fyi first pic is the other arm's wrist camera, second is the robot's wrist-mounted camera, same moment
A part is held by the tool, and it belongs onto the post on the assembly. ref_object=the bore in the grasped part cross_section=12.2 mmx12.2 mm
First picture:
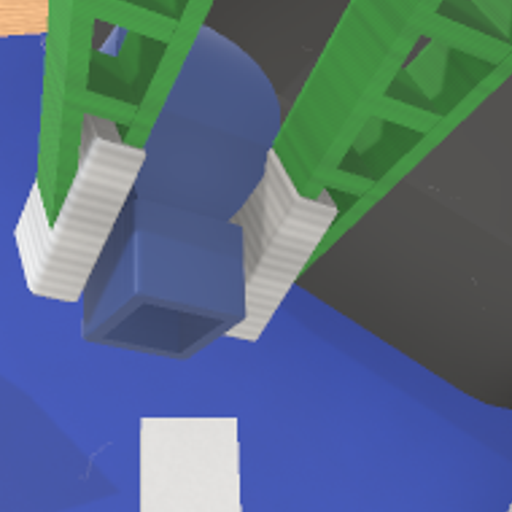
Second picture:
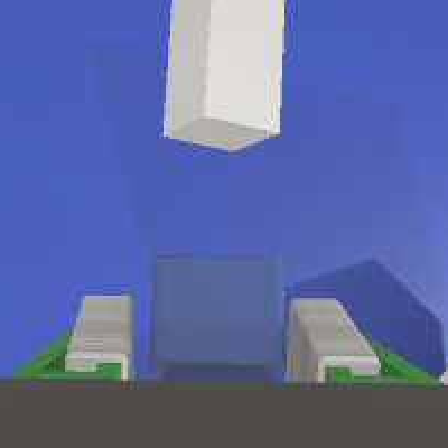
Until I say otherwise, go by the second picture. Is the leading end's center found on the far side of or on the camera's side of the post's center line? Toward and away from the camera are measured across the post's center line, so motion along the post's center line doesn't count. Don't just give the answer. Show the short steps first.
The second picture: leading end at (213, 270), post at (219, 134)
The first picture: leading end at (162, 329), post at (186, 437)
Let g be the gap along the axis, d the offset away from the second picture's camera, and s the offset to the right in the second picture
s ≈ 0.2 mm
In the second picture it looks 18.4 mm out along the axis: 0.96 g + 0.29 d = 18.4
In the first picture it looks 14.5 mm out along the axis: 0.91 g - 0.34 d + 0.23 s = 14.5
Solving: g = 17.7 mm, d = 4.9 mm
=> far side

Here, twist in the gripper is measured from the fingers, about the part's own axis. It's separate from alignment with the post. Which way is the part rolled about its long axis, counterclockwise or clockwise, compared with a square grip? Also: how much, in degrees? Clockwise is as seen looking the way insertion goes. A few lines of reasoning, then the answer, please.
Across its leading end, its midline runs from (151, 269) to (275, 271)
Square in the fingers, that would run from (151, 269) to (275, 271)
So it's rolled about 0°
=> 0 degrees

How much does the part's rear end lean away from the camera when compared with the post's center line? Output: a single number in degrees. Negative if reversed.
-5

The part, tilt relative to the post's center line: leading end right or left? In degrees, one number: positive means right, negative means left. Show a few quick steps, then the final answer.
Leading end at (213, 270)
10 mm back along its center line: (213, 344)
If it were straight, that would be at (209, 345)
The difference has a component of 4.3 px right
At about 7.54 px/mm, that's 4.3 / 7.54 = 0.6 mm
Its rear end leans asin(0.6 / 10) = 3° that way, so its leading end points left
=> -3

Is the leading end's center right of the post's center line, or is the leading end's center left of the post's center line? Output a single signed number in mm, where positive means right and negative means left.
0.2

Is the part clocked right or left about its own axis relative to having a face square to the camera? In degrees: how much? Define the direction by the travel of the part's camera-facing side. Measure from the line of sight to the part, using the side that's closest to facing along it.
right, 4 degrees

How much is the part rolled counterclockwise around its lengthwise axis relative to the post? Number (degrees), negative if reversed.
27

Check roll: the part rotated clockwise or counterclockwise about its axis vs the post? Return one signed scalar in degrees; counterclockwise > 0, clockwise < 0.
27

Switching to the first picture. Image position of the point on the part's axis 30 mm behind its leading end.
(160, 134)

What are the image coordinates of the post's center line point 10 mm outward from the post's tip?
(184, 366)

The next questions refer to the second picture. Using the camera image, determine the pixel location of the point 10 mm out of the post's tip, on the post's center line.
(215, 207)

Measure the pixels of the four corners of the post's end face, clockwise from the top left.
(162, 136), (204, 116), (279, 133), (233, 151)

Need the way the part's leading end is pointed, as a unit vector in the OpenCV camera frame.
[0.01, -0.96, 0.29]

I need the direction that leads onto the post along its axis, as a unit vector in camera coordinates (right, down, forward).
[0.07, -0.98, 0.20]

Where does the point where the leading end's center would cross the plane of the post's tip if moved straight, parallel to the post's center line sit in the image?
(220, 145)

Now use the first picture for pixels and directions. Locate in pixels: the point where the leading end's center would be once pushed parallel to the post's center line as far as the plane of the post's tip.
(164, 450)
